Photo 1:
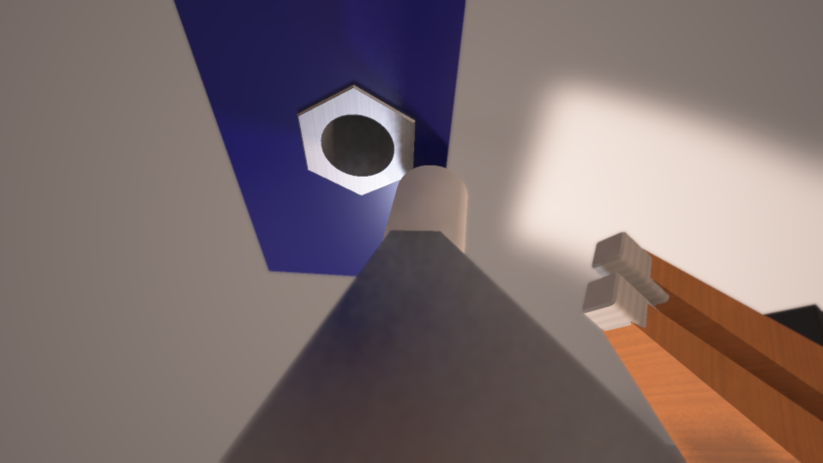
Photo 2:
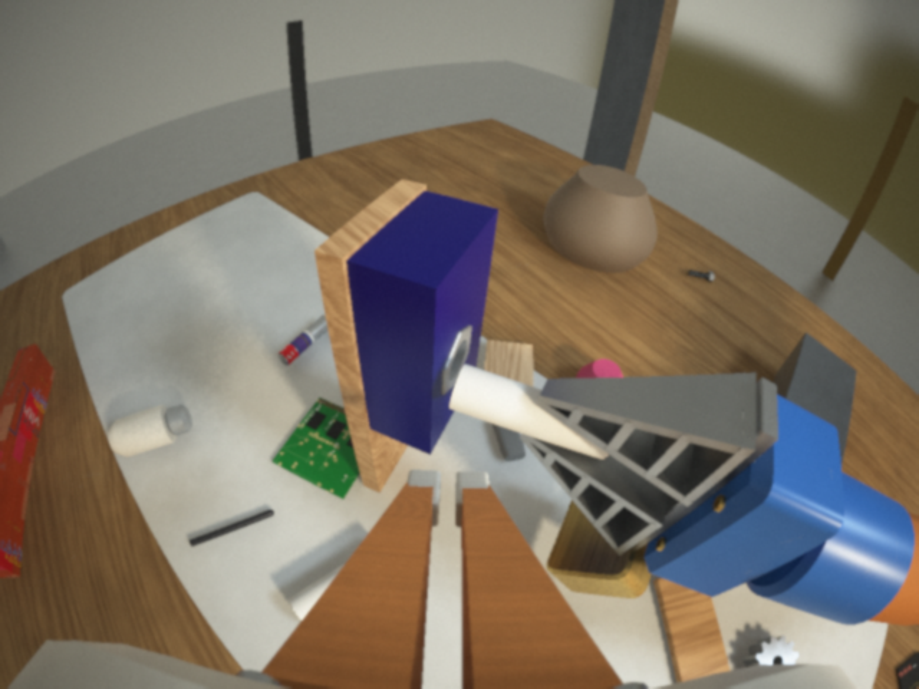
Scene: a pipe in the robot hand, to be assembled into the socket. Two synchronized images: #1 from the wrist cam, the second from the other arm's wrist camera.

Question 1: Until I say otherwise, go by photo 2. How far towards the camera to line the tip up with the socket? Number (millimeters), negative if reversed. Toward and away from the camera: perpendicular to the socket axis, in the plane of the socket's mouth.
-15
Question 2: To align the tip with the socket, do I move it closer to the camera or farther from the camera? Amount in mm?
15 mm farther
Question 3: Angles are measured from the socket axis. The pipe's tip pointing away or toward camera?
toward
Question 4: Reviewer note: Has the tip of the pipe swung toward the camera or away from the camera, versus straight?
The tip has swung 6° toward the camera.
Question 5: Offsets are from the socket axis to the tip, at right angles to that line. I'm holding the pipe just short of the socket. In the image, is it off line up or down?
down
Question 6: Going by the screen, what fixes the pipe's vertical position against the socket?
Bring it higher
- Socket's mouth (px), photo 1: (357, 147)
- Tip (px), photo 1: (431, 195)
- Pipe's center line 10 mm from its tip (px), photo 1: (426, 226)
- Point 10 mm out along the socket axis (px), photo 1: (350, 177)
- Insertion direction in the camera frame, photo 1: [0.05, -0.72, 0.70]
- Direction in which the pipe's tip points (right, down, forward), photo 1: [0.13, -0.66, 0.74]
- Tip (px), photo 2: (457, 386)
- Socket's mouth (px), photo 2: (458, 360)
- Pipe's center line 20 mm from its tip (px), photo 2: (517, 406)
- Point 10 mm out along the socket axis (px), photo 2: (484, 369)
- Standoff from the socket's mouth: 6 mm
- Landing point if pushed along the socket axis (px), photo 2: (439, 379)
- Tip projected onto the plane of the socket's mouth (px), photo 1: (432, 177)
